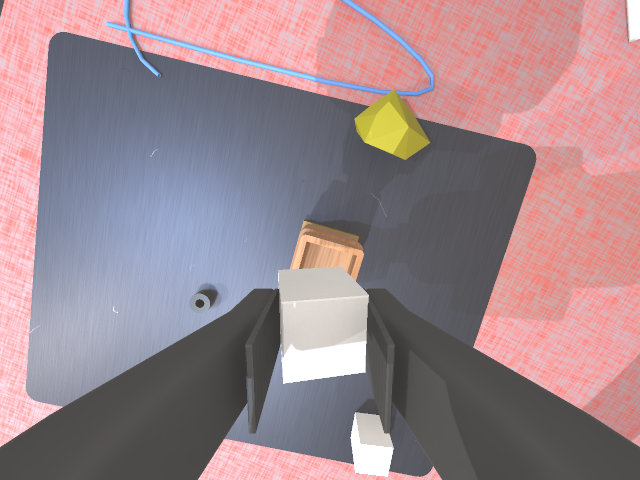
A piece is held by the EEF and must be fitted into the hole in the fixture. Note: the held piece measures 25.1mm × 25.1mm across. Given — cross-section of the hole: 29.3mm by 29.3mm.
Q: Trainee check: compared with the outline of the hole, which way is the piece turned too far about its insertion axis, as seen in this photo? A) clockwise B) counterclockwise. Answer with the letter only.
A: B
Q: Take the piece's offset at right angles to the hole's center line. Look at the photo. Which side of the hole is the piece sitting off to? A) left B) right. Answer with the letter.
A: A
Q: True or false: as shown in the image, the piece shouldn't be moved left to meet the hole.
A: True
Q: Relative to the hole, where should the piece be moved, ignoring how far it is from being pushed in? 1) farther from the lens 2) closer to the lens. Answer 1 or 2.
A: 1
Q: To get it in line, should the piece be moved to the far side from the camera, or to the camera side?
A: To the far side from the camera, 1.3 mm.
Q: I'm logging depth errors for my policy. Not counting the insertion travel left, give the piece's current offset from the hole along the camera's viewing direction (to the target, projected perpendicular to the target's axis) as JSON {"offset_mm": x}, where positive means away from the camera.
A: {"offset_mm": -1.3}
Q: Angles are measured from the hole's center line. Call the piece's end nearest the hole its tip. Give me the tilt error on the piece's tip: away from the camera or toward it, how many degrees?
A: Toward the camera, 2.4°
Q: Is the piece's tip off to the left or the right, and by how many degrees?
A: The left, 11.0°
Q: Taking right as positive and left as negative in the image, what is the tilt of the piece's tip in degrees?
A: -11.0°
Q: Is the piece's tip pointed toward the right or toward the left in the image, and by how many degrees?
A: Toward the left, 11.0°
